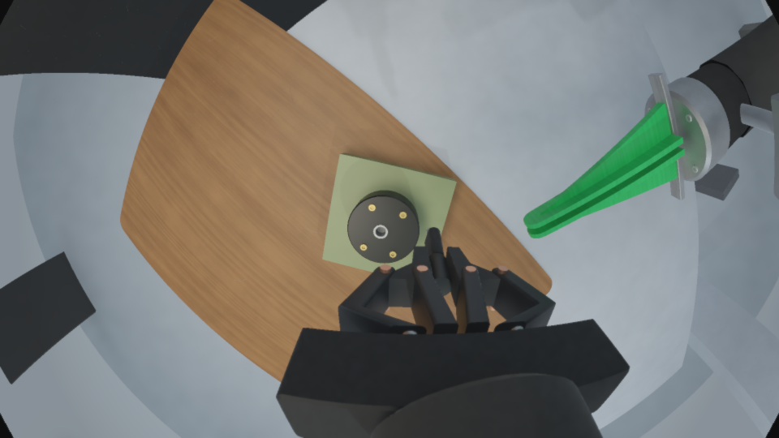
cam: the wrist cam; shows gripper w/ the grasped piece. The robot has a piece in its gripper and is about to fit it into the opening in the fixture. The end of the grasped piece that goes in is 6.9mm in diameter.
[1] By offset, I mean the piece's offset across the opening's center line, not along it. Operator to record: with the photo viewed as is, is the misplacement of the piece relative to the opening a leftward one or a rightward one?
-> Rightward
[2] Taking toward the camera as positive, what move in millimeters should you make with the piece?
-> -12 mm
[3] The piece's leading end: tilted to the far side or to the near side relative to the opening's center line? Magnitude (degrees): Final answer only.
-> near side, 4°
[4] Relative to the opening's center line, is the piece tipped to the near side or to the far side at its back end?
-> far side
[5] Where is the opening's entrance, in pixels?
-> [380, 231]
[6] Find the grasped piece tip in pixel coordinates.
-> [431, 232]
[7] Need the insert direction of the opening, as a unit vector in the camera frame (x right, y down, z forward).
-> [0.07, -0.30, 0.95]
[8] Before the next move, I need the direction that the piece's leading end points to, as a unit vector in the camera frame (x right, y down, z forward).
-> [0.07, -0.36, 0.93]
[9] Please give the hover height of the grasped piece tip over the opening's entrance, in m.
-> 0.028 m
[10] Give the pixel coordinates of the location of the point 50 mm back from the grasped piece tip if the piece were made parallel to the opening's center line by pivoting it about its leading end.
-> [439, 268]
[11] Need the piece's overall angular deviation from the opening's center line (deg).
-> 4°
